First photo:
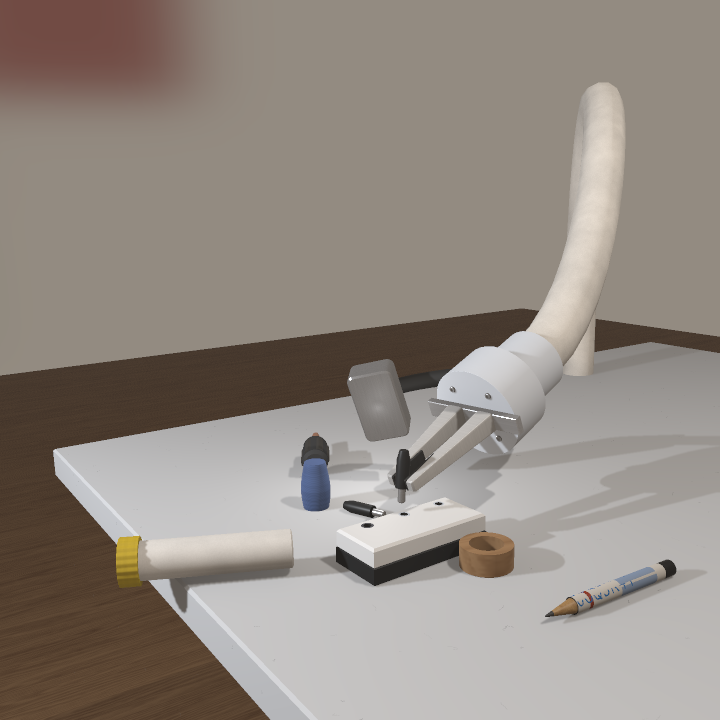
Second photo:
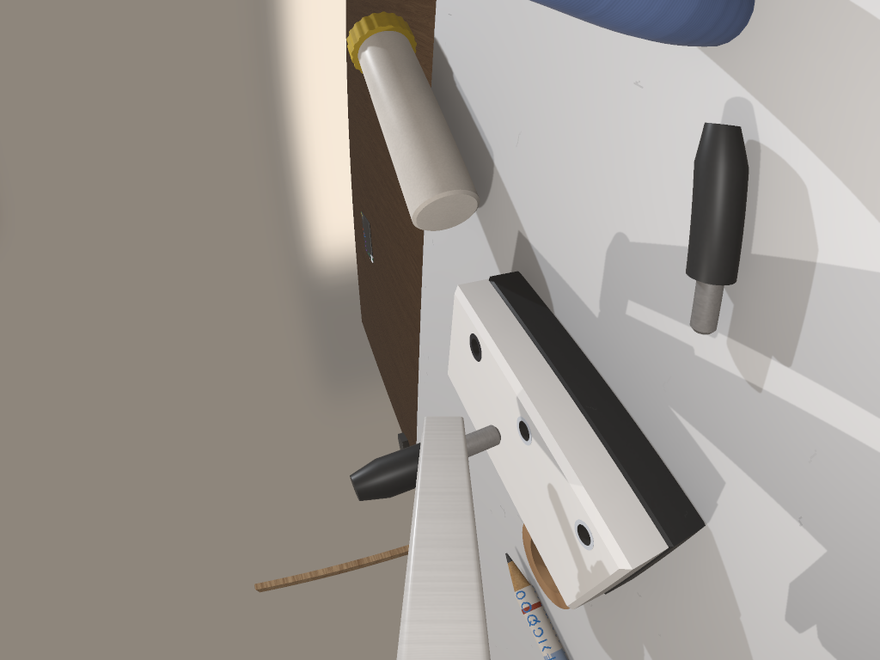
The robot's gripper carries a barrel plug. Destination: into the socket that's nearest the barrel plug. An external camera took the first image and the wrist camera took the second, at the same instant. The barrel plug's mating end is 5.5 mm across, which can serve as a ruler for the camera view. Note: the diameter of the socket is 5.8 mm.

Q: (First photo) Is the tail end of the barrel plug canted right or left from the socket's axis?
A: right
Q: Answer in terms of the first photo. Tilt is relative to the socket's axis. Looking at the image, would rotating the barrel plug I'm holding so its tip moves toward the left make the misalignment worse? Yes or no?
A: Yes
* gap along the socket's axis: 8 mm
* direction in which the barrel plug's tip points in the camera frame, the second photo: [0.90, -0.27, 0.36]
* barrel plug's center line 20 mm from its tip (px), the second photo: (425, 462)
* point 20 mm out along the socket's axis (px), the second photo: (454, 453)
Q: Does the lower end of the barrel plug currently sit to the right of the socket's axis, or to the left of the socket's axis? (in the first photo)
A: left
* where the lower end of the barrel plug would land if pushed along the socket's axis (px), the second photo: (525, 424)
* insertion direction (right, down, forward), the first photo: [0.02, 0.98, 0.20]
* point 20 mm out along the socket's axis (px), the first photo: (403, 487)
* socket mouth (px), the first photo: (404, 514)
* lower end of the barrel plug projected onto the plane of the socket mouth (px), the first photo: (401, 513)
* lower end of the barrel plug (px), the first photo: (401, 502)
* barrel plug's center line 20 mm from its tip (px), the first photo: (402, 475)
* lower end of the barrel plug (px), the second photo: (497, 433)
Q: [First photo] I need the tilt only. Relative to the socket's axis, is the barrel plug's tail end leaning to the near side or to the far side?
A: far side
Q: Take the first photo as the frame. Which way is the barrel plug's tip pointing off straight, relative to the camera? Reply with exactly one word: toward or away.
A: toward
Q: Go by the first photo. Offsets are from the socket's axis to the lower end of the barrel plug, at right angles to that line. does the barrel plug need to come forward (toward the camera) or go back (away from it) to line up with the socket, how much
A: forward, 2 mm
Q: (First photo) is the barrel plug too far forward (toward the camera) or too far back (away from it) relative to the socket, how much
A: too far back, 2 mm
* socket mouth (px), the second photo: (524, 430)
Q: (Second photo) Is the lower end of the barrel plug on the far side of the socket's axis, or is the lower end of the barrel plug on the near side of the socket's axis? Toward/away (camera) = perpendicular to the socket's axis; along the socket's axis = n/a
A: near side
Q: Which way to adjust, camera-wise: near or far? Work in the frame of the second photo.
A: Far.
